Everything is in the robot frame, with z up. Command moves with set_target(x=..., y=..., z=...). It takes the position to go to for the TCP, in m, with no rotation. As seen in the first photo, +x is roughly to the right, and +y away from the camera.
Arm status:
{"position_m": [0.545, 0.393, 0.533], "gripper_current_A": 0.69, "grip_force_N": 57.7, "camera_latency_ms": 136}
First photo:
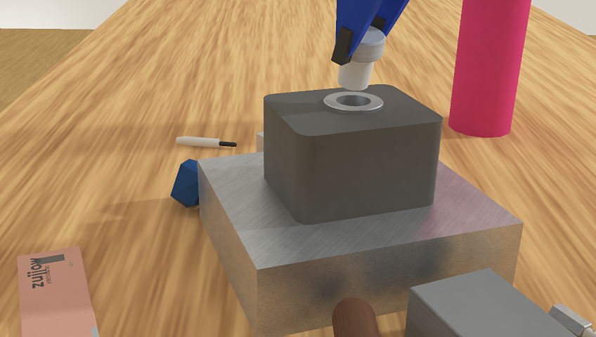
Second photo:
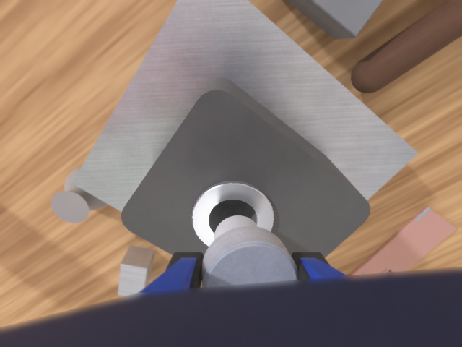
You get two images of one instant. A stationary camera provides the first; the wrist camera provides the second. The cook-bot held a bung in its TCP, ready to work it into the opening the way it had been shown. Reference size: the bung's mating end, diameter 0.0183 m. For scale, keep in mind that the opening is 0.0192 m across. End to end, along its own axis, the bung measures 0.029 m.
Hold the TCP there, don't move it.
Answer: set_target(x=0.545, y=0.393, z=0.533)
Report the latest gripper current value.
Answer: 0.69 A
